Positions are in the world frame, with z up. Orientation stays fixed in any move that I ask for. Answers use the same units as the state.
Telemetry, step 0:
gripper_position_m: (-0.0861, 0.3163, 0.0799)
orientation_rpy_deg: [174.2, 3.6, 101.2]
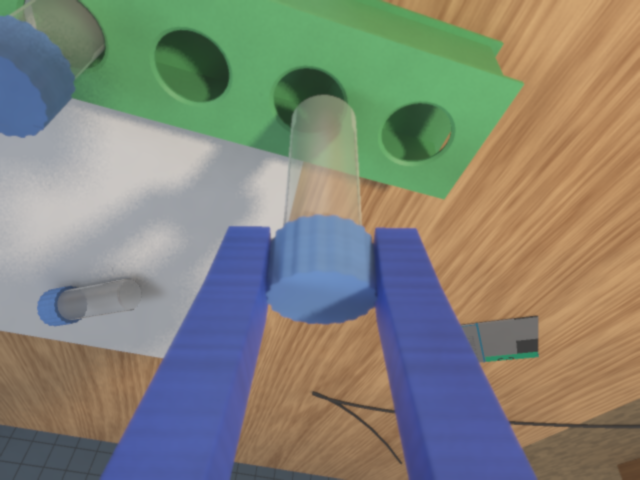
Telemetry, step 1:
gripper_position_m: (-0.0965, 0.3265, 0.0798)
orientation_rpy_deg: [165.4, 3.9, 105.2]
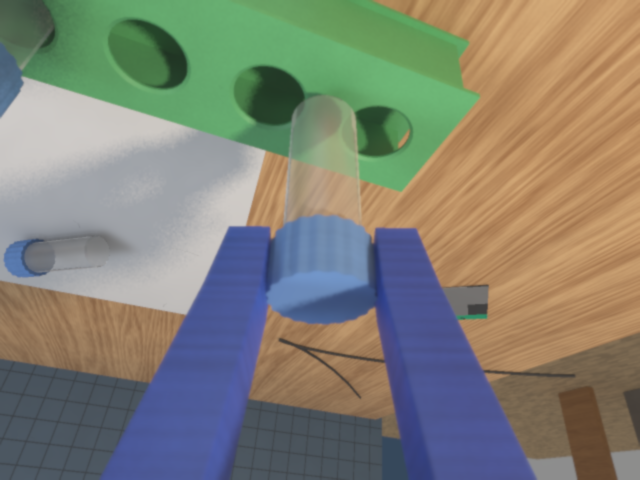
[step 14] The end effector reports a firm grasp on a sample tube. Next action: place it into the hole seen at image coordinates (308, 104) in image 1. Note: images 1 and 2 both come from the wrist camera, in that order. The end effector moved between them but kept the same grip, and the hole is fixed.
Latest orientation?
[165.4, 3.9, 105.2]

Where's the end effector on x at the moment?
-0.0965
